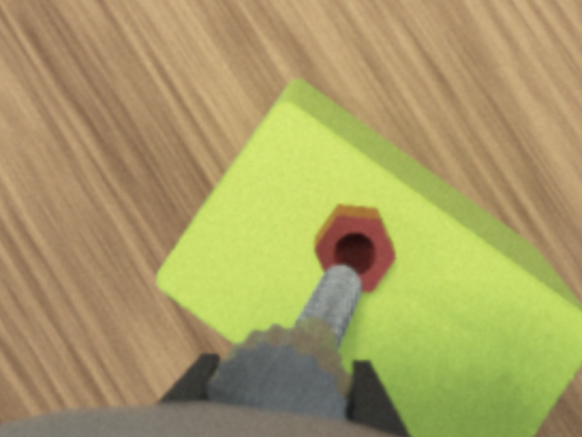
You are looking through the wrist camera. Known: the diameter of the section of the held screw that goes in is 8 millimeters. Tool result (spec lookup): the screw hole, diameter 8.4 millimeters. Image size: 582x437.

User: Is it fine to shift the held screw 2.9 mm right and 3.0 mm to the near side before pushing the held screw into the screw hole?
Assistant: Not yet. Swing the held screw's tail end 10.4 degrees right, pivoting on its tip. Then make that move, and slide it straight in.
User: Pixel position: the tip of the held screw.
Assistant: (341, 286)
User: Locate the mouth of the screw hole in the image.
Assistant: (355, 253)
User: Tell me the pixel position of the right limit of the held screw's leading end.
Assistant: (361, 286)
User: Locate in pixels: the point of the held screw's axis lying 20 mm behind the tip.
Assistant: (319, 329)
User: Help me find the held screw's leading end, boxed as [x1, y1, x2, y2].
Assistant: [320, 265, 361, 307]
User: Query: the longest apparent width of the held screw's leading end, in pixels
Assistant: 43
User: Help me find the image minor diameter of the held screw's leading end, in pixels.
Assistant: 40
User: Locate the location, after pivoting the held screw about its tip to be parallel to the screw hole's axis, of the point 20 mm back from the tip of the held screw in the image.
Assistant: (341, 330)
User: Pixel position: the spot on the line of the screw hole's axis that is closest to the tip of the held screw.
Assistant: (356, 268)
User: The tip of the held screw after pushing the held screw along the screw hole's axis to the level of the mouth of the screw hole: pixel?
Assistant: (340, 270)
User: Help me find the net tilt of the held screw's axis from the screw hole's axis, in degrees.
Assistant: 10.4
